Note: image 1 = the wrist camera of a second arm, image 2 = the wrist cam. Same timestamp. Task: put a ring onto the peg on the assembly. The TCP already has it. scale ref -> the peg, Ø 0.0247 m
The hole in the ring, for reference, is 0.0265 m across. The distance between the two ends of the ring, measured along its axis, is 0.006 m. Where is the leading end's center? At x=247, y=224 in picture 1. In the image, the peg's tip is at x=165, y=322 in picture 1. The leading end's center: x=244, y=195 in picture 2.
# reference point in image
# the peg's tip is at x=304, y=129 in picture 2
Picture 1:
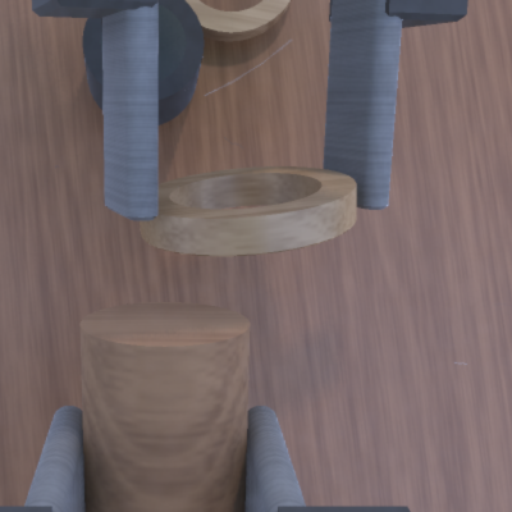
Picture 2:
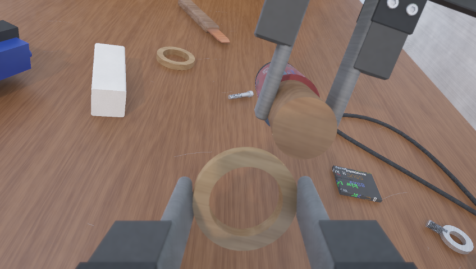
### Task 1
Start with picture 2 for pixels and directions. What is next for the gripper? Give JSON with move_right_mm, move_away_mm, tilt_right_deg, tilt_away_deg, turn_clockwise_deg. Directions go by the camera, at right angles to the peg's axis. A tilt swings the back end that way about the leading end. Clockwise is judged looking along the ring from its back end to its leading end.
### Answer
{"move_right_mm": 27.7, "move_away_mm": -17.0, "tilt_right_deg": -8, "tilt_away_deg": 3, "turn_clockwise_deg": 0}
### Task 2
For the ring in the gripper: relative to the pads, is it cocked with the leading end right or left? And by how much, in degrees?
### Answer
left, 7°
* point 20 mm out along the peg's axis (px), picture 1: x=165, y=183
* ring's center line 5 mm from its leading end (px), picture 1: x=245, y=196
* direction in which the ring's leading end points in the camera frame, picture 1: [0.10, 0.93, 0.35]
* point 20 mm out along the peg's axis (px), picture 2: x=314, y=146
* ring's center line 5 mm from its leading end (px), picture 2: x=245, y=201
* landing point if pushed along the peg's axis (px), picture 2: x=244, y=184
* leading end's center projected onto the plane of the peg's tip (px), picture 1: x=245, y=280
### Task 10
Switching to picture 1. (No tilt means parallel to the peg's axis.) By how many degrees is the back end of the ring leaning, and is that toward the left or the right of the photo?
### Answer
5°, toward the left.
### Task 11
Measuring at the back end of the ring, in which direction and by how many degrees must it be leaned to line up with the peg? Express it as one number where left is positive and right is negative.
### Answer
-5°
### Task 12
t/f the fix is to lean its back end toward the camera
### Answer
false
